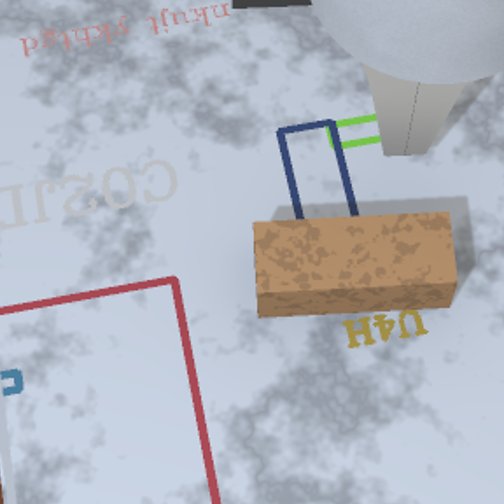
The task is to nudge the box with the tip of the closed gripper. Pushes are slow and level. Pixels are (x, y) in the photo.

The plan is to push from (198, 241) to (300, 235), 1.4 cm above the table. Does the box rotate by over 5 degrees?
Yes
